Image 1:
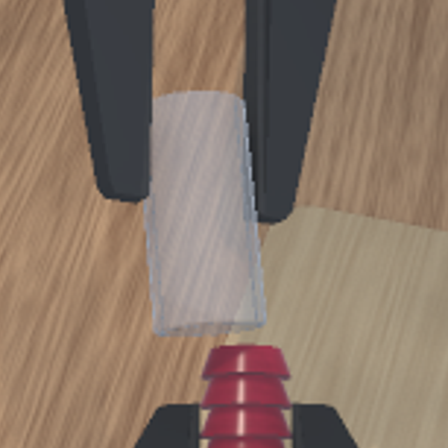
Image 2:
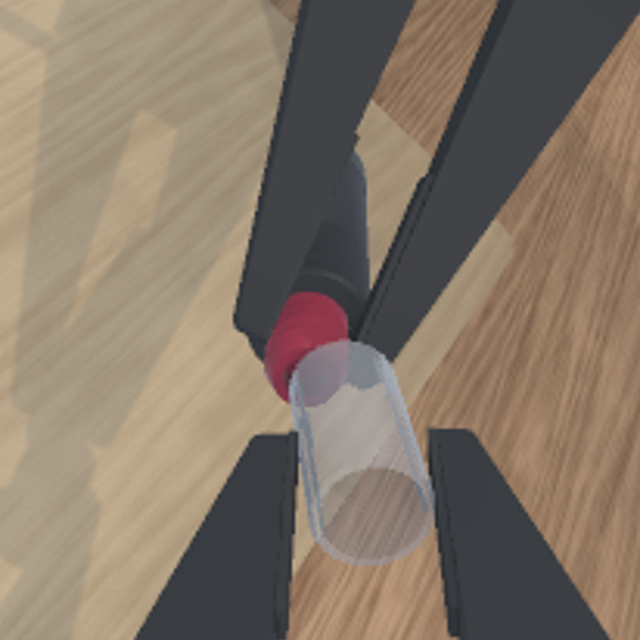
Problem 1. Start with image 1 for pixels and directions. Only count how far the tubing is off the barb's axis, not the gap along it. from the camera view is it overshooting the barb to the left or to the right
to the left
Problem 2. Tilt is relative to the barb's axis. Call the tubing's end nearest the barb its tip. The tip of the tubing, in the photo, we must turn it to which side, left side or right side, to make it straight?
left
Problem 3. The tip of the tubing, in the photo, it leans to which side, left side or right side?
right
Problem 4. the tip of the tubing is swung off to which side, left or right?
right
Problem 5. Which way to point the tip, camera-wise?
Toward the camera.
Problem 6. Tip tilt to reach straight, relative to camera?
4° toward the camera.
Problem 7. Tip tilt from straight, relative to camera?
4° away from the camera.
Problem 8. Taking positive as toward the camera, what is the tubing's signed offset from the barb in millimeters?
+2.2 mm
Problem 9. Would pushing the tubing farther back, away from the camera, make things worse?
No
